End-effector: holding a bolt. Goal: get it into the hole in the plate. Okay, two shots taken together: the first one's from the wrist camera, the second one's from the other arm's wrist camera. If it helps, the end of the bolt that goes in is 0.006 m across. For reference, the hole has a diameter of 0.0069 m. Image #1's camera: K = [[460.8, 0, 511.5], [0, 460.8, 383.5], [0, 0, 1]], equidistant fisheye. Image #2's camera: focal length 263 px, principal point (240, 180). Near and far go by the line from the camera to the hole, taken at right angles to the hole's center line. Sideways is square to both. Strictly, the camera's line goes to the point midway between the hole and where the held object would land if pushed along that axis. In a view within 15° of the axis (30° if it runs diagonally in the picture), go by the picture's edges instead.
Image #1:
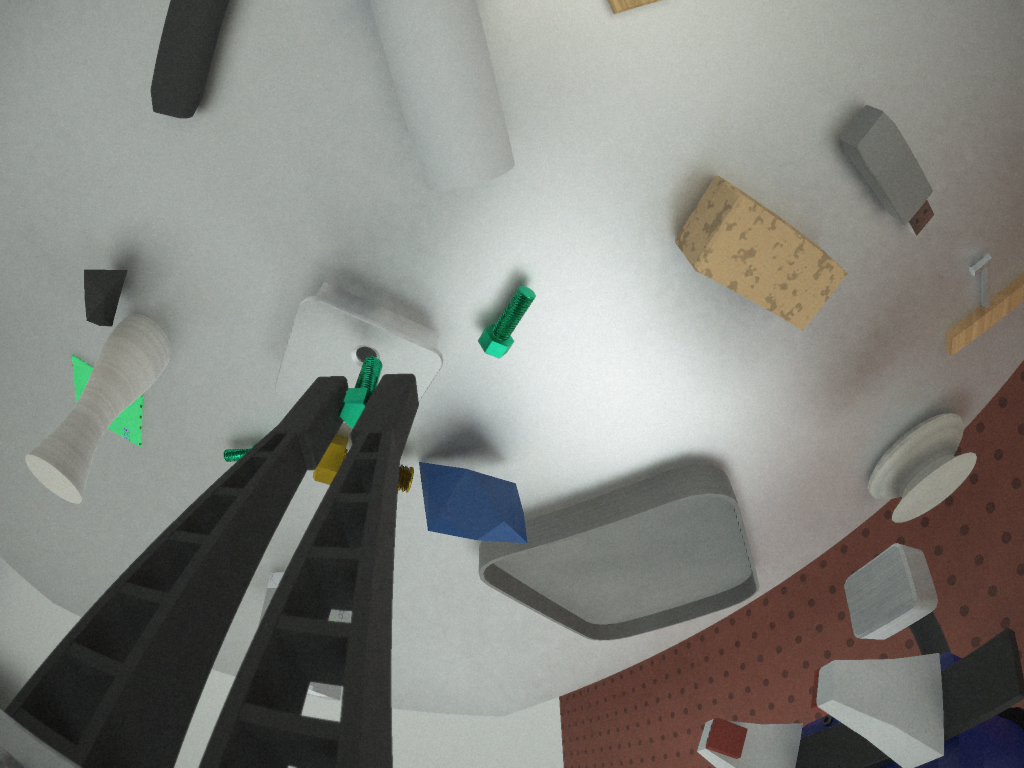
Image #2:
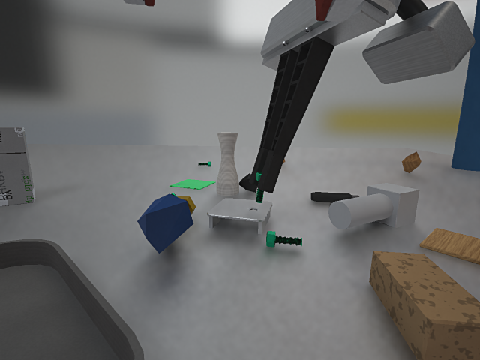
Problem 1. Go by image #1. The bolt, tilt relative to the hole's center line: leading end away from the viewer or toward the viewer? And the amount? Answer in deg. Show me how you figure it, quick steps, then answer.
If it were straight, the bolt would be seen about 42° from end-on
It's seen about 35° from end-on
Its back end leans 42 - 35 = 7° toward the viewer, so its leading end points away from the viewer
Answer: 7° away
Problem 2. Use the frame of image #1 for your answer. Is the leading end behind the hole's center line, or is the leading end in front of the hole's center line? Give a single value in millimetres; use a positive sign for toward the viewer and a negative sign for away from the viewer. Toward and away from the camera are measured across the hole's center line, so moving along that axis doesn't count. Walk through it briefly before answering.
Image #1: leading end at (373, 364), hole at (365, 356)
Image #2: leading end at (258, 202), hole at (253, 209)
Let g be the gap along the axis, d the offset away from image #1's camera, and s the offset to the right in image #1
s ≈ 2.9 mm
In image #1 it looks 1.4 mm out along the axis: 0.66 g + 0.75 d - 0.01 s = 1.4
In image #2 it looks 5.8 mm out along the axis: 0.95 g + 0.03 d - 0.32 s = 5.8
Solving: g = 7.2 mm, d = -4.5 mm
Answer: +4.5
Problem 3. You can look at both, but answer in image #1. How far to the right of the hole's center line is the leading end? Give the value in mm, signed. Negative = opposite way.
+2.9
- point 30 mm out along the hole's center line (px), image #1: (343, 427)
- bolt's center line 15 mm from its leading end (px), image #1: (363, 394)
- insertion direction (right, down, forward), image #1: [-0.03, -0.67, 0.74]
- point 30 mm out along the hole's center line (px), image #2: (254, 174)
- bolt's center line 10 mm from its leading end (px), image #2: (260, 190)
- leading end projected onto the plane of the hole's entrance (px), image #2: (258, 210)
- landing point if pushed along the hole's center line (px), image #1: (377, 349)
